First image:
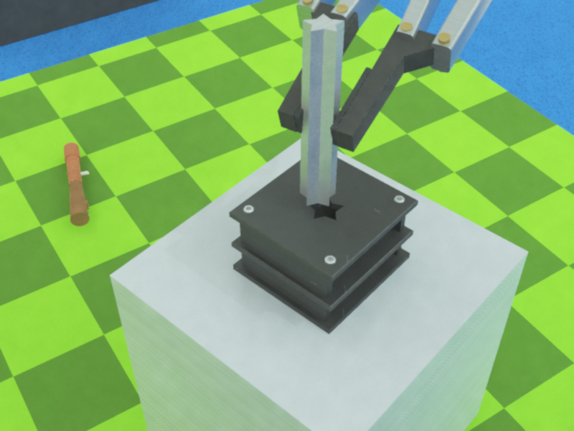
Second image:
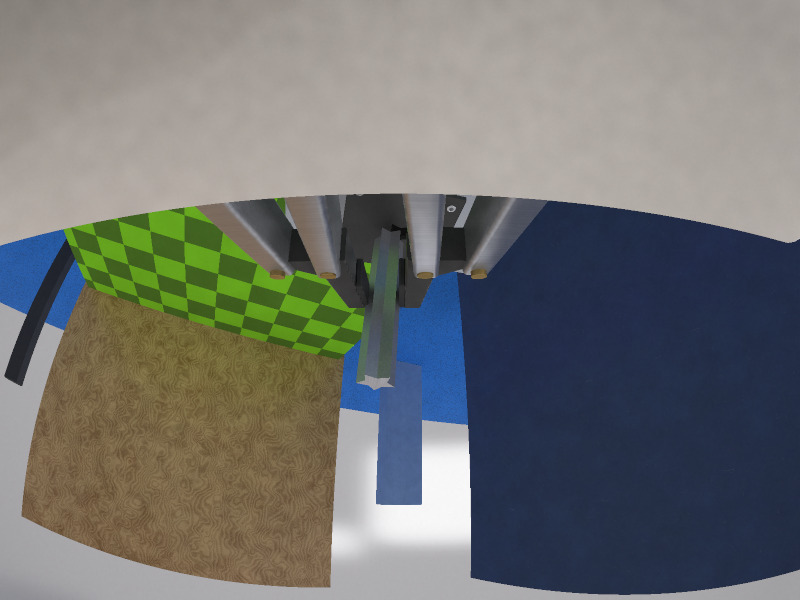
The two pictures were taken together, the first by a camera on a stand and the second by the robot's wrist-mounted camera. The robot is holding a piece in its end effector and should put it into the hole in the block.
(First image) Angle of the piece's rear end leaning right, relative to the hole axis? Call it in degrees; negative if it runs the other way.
0
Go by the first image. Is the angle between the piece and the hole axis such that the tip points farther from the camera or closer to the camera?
closer
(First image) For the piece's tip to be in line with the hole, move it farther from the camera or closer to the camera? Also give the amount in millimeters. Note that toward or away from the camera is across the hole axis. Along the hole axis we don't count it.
2.8 mm closer
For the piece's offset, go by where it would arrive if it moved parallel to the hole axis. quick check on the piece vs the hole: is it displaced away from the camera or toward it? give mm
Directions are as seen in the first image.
away from the camera, 2.8 mm
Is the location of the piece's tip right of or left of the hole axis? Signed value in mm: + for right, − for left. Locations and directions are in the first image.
-3.3
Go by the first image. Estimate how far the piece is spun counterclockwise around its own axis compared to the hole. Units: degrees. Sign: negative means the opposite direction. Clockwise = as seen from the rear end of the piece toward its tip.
4
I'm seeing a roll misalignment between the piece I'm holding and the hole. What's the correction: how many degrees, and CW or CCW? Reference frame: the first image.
4° CW
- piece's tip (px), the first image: (317, 196)
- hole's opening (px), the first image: (325, 208)
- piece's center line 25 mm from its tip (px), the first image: (319, 143)
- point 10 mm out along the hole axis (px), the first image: (326, 189)
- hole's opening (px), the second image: (398, 234)
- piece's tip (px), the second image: (389, 238)
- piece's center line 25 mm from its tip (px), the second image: (385, 278)
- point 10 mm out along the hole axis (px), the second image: (398, 249)
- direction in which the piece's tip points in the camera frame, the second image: [0.05, -0.80, 0.59]
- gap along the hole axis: 3.8 mm
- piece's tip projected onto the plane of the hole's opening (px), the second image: (389, 232)
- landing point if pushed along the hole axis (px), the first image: (317, 203)
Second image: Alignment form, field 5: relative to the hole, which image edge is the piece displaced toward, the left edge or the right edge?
Left edge
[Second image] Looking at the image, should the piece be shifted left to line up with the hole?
No
